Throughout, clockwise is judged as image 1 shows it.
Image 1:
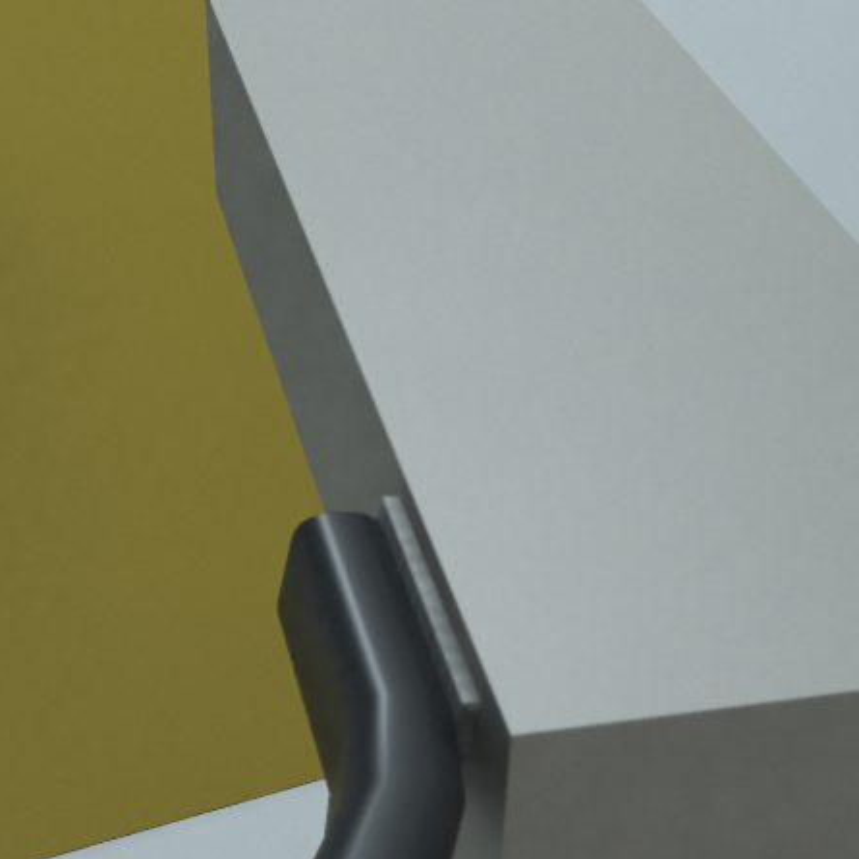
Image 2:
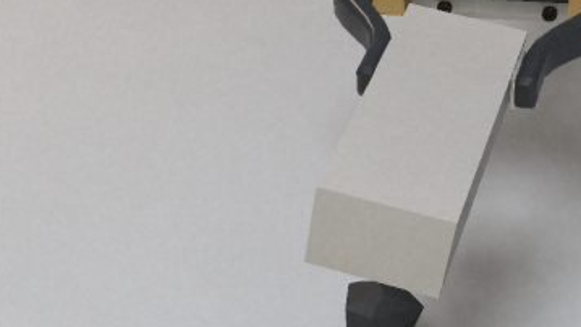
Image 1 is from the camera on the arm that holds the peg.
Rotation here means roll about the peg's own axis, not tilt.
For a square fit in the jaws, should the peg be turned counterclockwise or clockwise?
Clockwise
